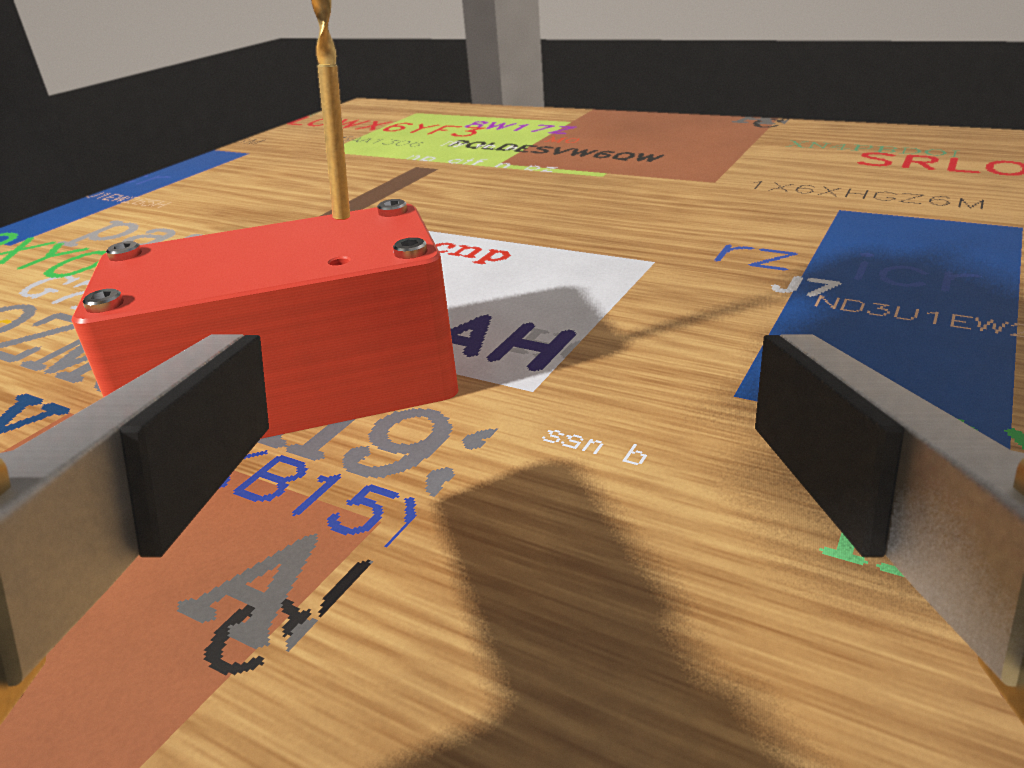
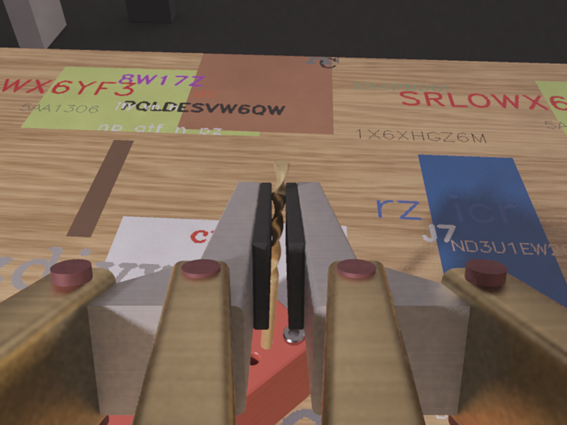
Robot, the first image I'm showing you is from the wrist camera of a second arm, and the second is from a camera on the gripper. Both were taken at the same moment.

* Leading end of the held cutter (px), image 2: [266, 345]
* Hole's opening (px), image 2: [253, 358]
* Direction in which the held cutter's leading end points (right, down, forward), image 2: [-0.07, 0.77, 0.63]
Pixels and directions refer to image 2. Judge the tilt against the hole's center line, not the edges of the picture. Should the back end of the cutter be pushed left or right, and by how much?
Left, 4°
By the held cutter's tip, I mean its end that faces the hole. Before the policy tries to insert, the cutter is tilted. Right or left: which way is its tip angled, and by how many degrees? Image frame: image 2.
Left, 4 degrees
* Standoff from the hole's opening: 9.6 mm
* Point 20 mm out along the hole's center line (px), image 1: [318, 157]
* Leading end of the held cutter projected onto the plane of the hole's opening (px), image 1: [351, 266]
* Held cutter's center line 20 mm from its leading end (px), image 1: [331, 104]
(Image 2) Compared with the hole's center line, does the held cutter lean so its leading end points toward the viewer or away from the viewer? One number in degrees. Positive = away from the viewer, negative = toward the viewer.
-4
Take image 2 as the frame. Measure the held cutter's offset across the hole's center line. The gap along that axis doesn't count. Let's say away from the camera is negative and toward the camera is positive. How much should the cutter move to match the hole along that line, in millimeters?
-1.9 mm
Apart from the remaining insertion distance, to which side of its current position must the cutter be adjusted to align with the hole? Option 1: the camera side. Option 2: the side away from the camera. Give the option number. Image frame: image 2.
2
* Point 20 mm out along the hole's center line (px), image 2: [250, 317]
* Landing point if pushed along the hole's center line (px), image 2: [267, 363]
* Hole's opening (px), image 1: [339, 260]
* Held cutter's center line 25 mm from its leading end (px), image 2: [271, 280]
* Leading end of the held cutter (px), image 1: [341, 218]
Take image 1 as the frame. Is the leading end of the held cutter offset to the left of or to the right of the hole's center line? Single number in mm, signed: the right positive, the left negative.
2.0
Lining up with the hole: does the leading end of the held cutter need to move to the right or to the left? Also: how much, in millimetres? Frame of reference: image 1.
2.0 mm left
